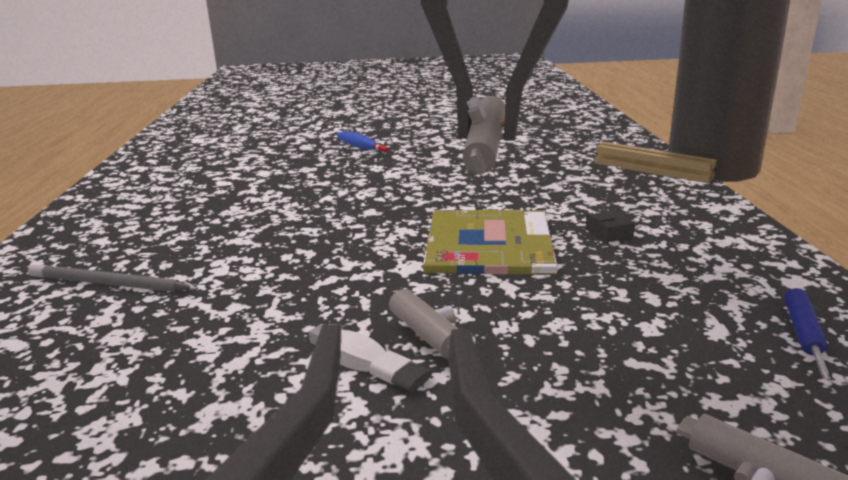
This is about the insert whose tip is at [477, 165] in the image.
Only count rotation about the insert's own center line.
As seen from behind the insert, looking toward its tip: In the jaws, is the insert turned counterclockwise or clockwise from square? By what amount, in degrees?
21° clockwise
